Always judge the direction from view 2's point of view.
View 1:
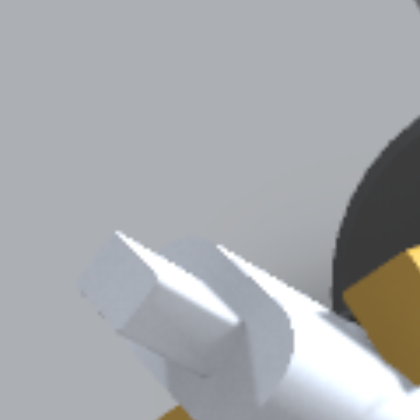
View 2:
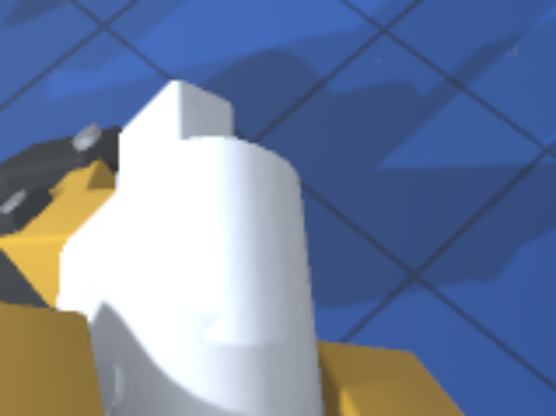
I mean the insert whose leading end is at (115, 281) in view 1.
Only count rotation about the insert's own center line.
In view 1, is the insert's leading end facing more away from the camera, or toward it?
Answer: toward
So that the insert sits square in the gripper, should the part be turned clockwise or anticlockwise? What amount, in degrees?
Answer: 23 deg anticlockwise
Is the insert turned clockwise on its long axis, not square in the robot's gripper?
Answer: yes
